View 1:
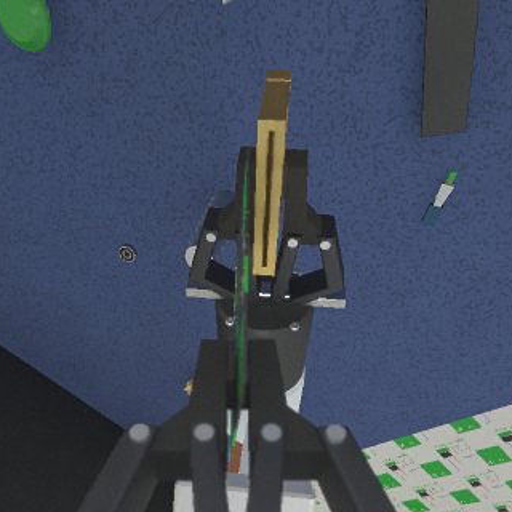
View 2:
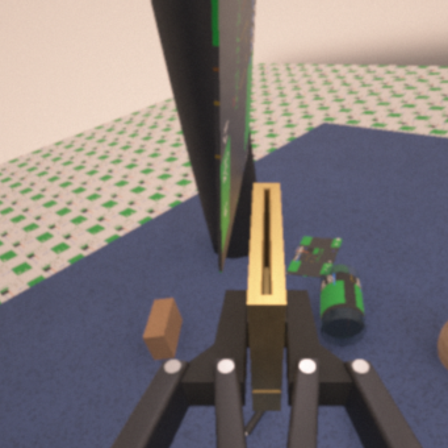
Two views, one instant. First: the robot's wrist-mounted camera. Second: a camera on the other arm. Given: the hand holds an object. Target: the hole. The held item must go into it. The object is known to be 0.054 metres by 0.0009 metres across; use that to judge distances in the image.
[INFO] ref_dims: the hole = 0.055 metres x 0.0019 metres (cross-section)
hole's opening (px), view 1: (267,208)
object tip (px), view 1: (241,213)
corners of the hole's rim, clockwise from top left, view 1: (268,133), (274,133), (266,267), (261,266)
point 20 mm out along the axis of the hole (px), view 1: (263,238)
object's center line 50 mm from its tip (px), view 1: (238,324)
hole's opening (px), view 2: (266,231)
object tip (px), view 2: (235,201)
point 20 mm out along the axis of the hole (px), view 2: (266,164)
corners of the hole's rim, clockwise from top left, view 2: (263,188), (269,188), (270,292), (262,292)
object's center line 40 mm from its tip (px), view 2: (239,35)
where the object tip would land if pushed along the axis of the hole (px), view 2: (237,227)
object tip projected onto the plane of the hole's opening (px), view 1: (244,201)
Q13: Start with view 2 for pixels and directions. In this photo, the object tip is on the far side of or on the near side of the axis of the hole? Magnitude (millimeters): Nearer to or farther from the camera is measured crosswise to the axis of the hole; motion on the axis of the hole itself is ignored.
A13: far side, 2.5 mm
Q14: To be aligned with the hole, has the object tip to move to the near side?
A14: yes
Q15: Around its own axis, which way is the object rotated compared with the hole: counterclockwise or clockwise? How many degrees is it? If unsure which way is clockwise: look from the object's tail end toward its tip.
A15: clockwise, 5 degrees
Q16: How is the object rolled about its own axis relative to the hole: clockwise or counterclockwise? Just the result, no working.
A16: clockwise
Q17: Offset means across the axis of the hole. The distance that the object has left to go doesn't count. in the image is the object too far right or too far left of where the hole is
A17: too far left
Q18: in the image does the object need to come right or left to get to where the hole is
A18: right
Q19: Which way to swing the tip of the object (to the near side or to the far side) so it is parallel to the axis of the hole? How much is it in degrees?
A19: near side, 10 degrees
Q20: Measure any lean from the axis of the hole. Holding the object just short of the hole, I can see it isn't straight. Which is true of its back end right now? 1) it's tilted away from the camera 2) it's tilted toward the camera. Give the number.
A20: 2
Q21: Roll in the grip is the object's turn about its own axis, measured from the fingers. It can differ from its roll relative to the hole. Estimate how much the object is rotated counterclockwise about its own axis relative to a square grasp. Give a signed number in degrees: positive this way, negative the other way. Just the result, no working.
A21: -4
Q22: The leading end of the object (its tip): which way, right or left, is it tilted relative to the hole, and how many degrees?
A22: Left, 5°
